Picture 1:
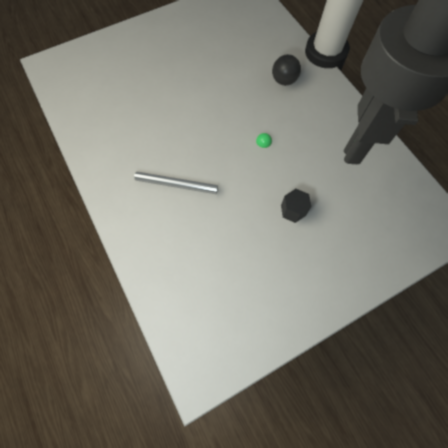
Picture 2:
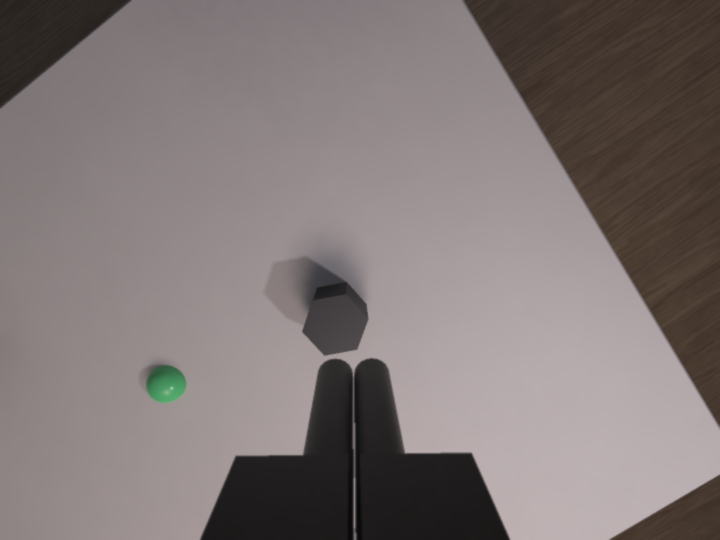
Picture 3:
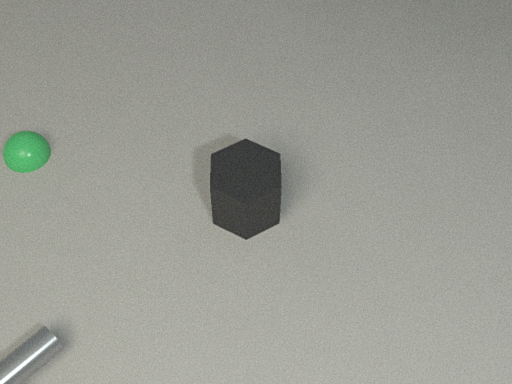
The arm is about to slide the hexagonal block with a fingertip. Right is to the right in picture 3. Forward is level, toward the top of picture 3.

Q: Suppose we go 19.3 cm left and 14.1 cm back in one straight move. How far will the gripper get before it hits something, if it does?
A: All the way
